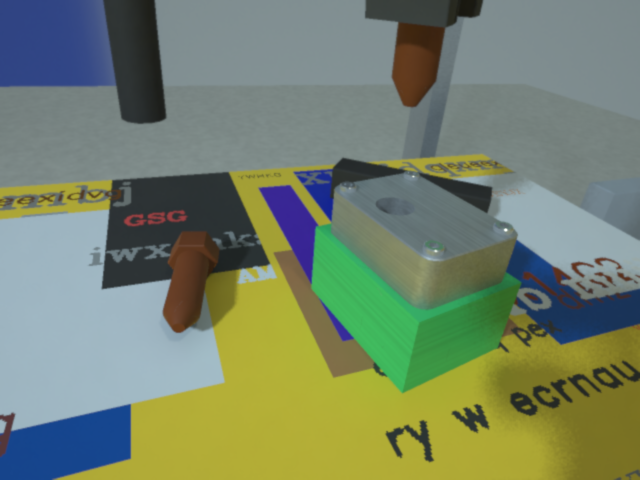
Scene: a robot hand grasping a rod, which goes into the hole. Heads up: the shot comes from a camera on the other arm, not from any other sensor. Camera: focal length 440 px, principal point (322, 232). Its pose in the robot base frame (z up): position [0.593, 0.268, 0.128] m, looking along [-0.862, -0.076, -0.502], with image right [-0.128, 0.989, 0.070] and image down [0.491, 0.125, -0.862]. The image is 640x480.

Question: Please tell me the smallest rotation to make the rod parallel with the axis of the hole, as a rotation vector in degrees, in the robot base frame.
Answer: [-1, -3, 0]

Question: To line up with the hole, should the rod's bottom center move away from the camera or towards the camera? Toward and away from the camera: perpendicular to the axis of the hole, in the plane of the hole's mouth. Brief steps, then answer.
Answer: Bottom at (409, 105), hole at (395, 206)
Gap along the axis ≈ 38.7 mm
Pushed straight in, it lands at (392, 207)
Its miss has a component of 1.6 px towards the camera
Scale that way ≈ 1.14 px/mm
Offset = 1.6 / 1.14 = 1.4 mm
Answer: Away

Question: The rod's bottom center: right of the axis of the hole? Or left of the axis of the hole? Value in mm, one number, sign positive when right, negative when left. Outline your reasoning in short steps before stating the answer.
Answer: Bottom at (409, 105), hole at (395, 206)
Gap along the axis ≈ 38.7 mm
Pushed straight in, it lands at (392, 207)
Its miss has a component of 2.3 px left
Scale that way ≈ 2.64 px/mm
Offset = 2.3 / 2.64 = 0.9 mm
Answer: -0.9

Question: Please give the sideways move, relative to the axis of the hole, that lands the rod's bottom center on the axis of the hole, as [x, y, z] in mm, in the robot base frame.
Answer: [-1.3, 1.0, 0.0]

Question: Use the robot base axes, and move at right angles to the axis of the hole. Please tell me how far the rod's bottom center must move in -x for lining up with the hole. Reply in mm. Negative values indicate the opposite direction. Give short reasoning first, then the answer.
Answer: Move right ≈ 0.9 mm, along [0.09, 1.00, 0.00]
Move away from the camera ≈ 1.4 mm, along [-1.00, 0.09, 0.00]
x: 0.9 × 0.09 + 1.4 × -1.0 = -1.3 mm
Answer: +1.3

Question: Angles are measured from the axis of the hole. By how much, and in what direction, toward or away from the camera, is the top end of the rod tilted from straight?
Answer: 3° toward the camera

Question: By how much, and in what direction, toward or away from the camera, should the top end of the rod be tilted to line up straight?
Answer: 3° away from the camera

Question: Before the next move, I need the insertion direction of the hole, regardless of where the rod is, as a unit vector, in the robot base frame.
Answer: [0.00, 0.00, -1.00]
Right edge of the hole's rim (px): (415, 209)
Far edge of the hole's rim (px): (396, 197)
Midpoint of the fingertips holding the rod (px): (426, 16)
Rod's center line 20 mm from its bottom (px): (419, 41)
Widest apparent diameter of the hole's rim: 40 px
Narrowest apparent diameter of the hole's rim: 17 px
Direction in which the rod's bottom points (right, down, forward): [-0.04, 0.84, 0.54]
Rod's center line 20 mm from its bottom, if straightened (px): (420, 41)
